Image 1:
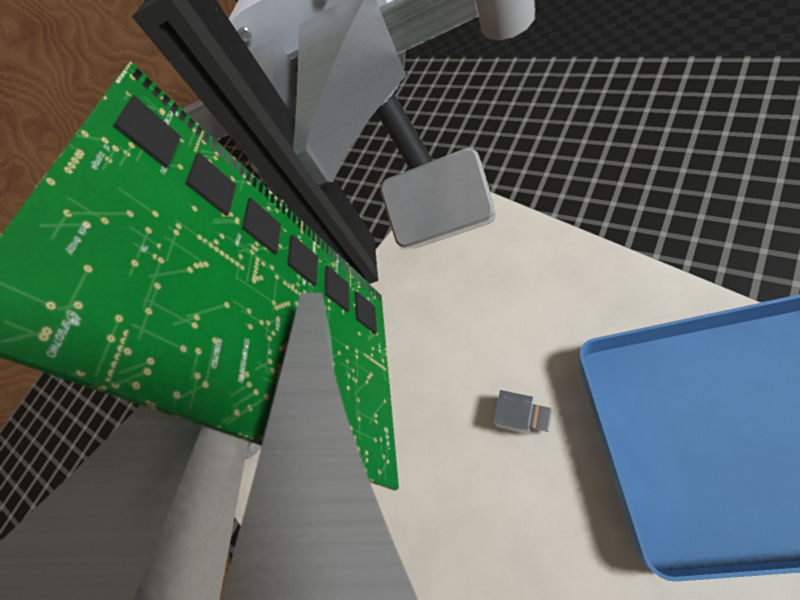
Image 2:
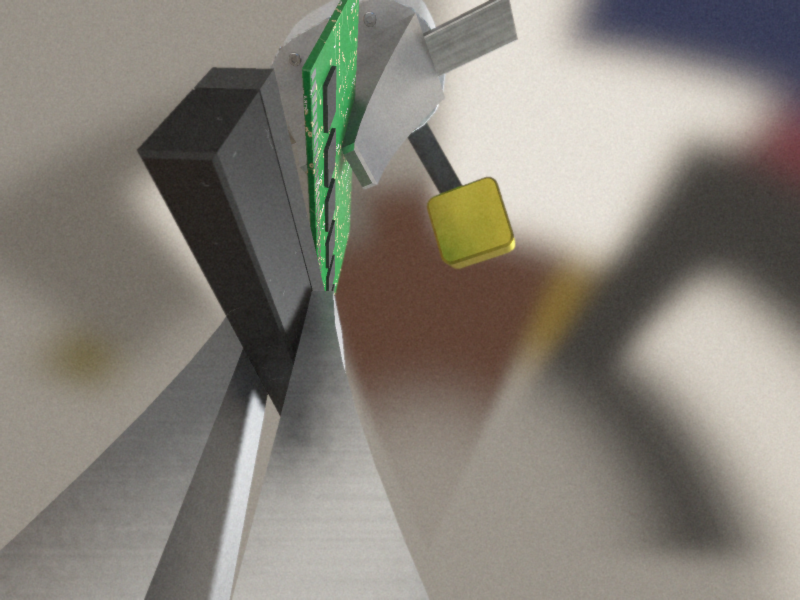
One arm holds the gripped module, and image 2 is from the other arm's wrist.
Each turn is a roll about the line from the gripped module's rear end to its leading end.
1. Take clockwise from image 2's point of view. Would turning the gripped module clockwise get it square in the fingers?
no

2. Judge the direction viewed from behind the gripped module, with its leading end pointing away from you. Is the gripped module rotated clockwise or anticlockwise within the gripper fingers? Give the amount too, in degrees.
anticlockwise, 31.5 deg

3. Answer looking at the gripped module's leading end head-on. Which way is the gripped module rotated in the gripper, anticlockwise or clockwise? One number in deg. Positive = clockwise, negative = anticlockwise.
31.5

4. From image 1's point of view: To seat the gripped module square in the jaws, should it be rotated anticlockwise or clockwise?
clockwise

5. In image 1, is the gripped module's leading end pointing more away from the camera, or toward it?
away
